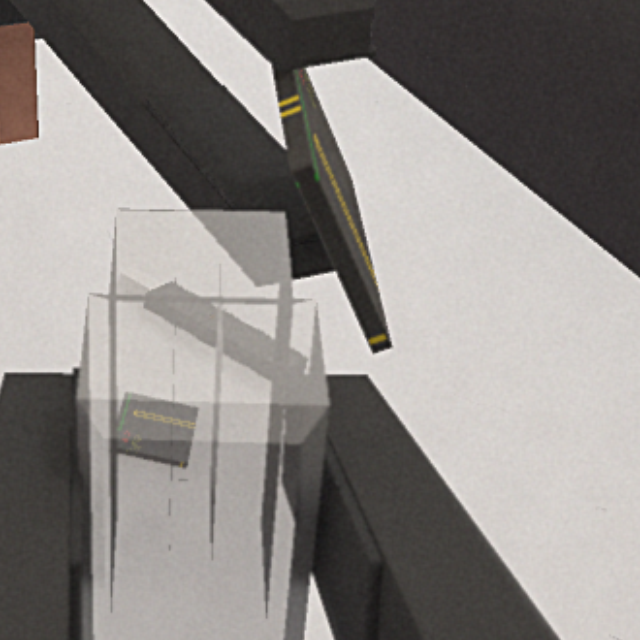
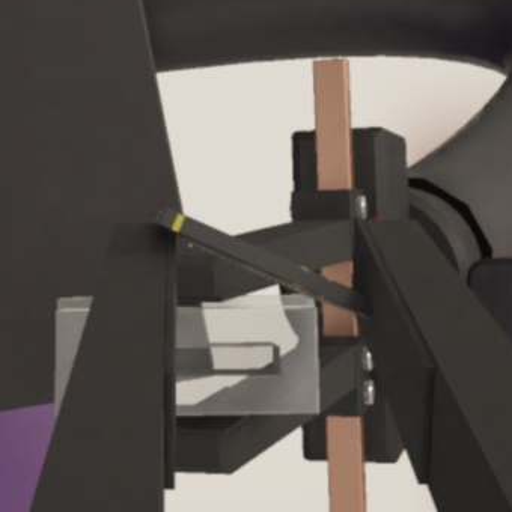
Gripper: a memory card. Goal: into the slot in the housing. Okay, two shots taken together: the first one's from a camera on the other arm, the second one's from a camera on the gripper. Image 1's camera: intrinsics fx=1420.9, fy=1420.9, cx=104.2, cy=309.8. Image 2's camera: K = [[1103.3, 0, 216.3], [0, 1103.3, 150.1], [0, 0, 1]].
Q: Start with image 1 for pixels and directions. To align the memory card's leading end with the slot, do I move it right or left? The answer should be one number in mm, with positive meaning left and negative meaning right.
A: 15
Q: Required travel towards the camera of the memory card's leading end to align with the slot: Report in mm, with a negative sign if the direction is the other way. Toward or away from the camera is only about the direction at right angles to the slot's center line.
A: -5
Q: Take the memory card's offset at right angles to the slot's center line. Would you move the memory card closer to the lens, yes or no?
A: No
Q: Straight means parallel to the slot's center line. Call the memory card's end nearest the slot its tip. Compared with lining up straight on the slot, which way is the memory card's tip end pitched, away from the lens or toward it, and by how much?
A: Away from the lens, 3.0°
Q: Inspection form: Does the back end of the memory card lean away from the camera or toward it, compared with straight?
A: The back end leans 3.0° toward the camera.
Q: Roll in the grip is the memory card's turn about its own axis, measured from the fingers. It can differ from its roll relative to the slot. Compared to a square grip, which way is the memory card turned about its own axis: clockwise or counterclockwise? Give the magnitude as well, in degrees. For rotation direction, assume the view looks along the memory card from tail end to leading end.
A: Clockwise, 24.4°
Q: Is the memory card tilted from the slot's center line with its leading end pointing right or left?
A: Right
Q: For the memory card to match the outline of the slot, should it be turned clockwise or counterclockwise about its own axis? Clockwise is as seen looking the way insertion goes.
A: Counterclockwise
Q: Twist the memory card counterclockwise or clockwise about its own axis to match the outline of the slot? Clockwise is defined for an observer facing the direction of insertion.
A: Counterclockwise
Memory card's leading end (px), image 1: x=344, y=264
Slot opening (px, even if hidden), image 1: x=194, y=374
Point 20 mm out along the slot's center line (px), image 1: x=194, y=258
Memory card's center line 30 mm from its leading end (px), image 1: x=310, y=108
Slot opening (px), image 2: x=187, y=362
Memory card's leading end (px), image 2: x=237, y=257
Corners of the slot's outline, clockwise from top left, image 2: x=93, y=349, x=280, y=346, x=280, y=375, x=93, y=378
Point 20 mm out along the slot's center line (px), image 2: x=188, y=373
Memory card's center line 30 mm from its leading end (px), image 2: x=266, y=262
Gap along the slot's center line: 9 mm
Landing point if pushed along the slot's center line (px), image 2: x=234, y=258
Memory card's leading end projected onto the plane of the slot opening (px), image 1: x=352, y=319
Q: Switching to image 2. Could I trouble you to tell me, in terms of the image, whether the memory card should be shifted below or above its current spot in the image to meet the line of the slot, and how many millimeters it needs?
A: Below, 14 mm
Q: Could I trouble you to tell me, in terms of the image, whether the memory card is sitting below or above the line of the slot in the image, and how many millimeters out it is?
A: Above, 14 mm
